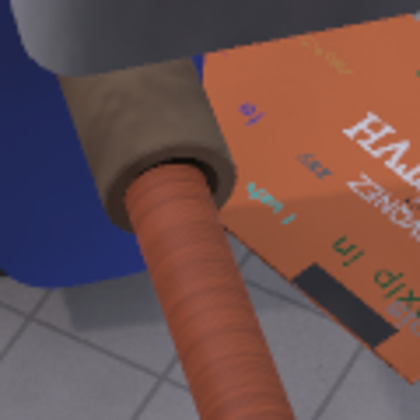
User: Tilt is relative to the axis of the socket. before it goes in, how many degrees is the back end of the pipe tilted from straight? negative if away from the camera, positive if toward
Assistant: -2°
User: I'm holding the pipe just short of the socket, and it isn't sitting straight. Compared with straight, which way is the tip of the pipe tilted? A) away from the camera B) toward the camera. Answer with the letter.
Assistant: B
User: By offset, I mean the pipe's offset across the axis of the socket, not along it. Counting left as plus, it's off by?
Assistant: 1 mm
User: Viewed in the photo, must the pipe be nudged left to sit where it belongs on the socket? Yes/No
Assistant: No
